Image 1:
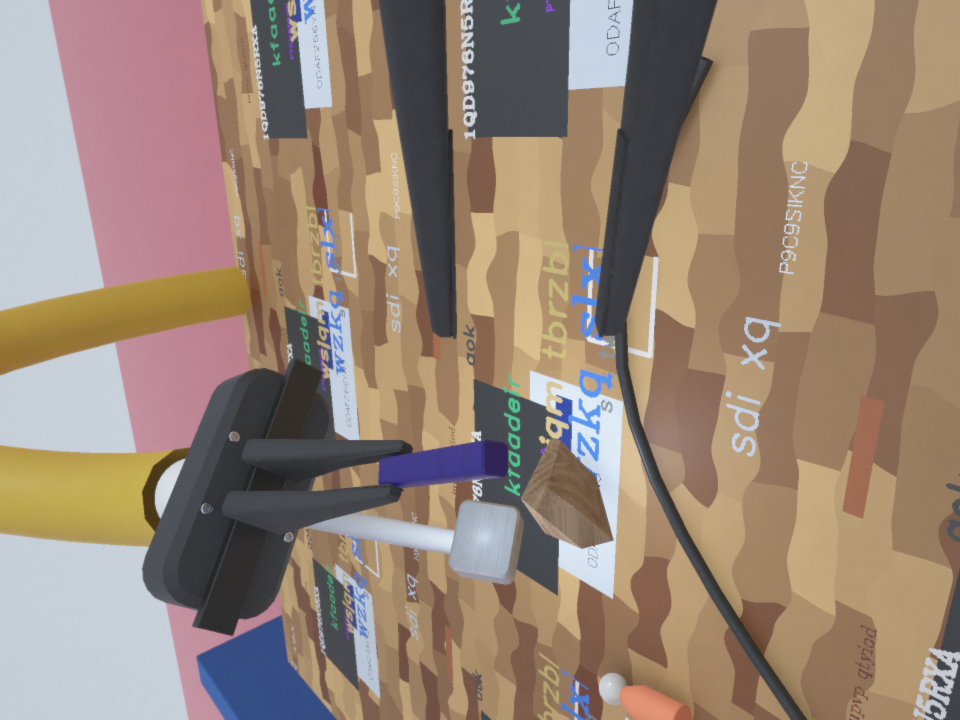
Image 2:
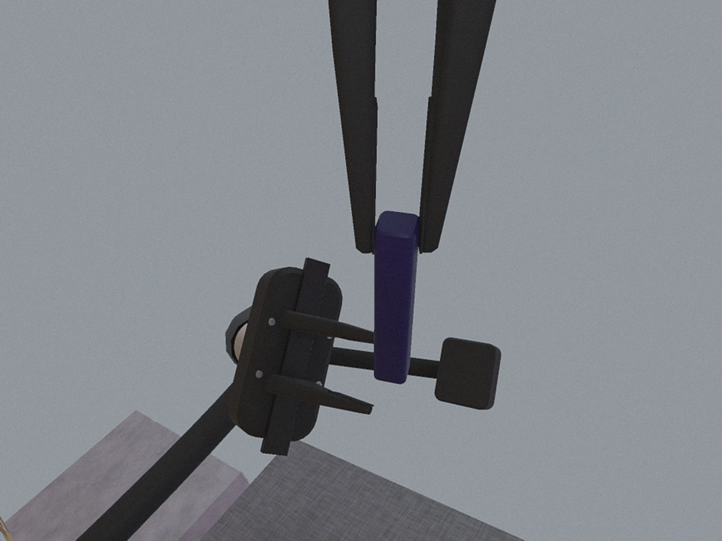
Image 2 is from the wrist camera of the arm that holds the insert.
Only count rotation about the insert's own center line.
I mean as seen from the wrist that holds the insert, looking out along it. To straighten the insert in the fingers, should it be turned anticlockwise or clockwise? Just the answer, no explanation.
Anticlockwise
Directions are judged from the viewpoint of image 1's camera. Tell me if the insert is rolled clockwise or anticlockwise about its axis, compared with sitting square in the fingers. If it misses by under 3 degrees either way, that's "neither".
Anticlockwise
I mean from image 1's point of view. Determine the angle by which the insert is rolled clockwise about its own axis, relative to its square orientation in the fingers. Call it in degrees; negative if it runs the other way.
-15
